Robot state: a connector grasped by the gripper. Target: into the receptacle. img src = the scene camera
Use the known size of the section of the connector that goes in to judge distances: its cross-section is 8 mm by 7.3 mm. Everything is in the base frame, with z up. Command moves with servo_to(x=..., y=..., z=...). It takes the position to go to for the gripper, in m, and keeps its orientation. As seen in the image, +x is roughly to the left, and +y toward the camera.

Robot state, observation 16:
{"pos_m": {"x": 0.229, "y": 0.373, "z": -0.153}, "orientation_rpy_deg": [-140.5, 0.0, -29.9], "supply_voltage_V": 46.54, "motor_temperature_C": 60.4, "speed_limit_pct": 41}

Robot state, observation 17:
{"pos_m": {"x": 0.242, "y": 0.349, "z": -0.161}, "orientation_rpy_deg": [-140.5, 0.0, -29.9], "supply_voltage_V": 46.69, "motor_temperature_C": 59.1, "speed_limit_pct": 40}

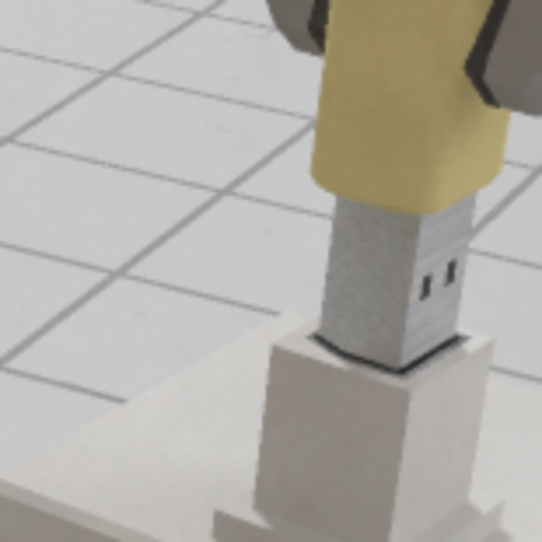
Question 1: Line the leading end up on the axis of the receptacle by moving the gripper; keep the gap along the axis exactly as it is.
servo_to(x=0.242, y=0.349, z=-0.161)
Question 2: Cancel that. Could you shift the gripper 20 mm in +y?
servo_to(x=0.242, y=0.369, z=-0.161)
